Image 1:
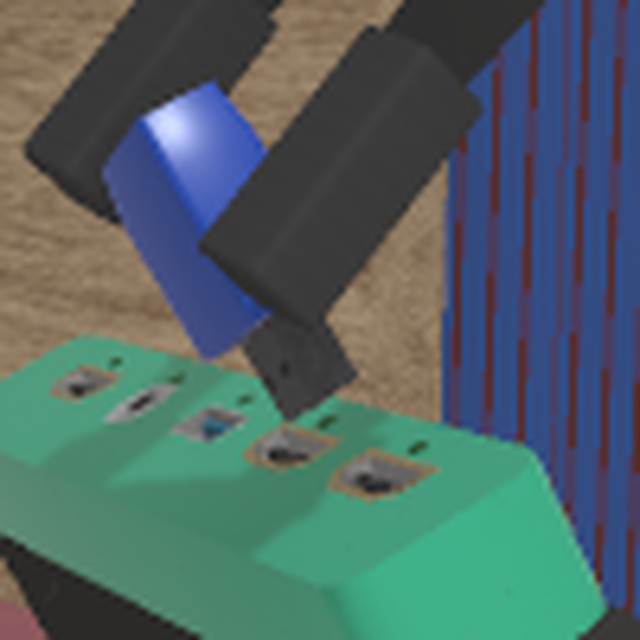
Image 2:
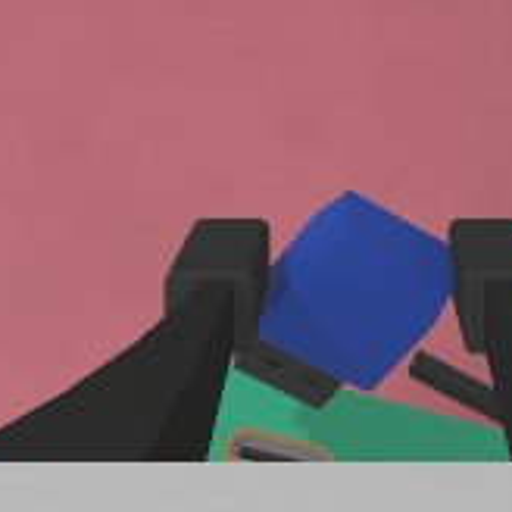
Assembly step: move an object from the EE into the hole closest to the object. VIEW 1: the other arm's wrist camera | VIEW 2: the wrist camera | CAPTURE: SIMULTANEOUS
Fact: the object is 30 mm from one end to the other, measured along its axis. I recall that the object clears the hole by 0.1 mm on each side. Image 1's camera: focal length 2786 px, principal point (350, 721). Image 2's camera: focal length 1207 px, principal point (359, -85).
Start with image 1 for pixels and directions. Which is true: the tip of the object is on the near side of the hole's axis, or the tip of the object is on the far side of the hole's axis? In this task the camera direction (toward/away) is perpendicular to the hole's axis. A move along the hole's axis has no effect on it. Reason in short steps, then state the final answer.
Image 1: leading end at (319, 403), hole at (375, 476)
Image 2: leading end at (276, 378), hole at (281, 454)
Let g be the gap along the axis, d the offset away from image 1's camera, and s the offset to the right in image 1
s ≈ -1.7 mm
In image 1 it looks 8.6 mm out along the axis: 0.95 g + 0.31 d = 8.6
In image 2 it looks -4.1 mm across the axis (right is positive): 0.99 d - 0.15 s = -4.1
Solving: g = 10.5 mm, d = -4.4 mm
So: near side

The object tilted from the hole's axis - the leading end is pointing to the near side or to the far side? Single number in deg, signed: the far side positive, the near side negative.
-18

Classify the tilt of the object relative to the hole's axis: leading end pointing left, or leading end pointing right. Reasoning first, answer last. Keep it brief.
Leading end at (319, 403)
30 mm back along its center line: (155, 127)
If it were straight, that would be at (176, 116)
The difference has a component of 24.0 px left
At about 10.84 px/mm, that's 24.0 / 10.84 = 2.2 mm
Its rear end leans asin(2.2 / 30) = 4° that way, so its leading end points right
So: right

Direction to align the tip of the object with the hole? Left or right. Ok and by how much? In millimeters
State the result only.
right, 1.7 mm
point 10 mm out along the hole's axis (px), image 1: (331, 387)
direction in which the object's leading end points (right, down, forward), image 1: [0.51, 0.86, 0.07]
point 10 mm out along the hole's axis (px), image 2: (299, 403)
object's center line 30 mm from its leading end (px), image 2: (400, 239)
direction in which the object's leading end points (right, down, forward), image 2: [-0.56, 0.74, 0.37]
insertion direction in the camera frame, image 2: [-0.28, 0.88, 0.38]
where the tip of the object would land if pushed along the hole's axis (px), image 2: (258, 431)
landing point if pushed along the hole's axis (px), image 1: (366, 497)
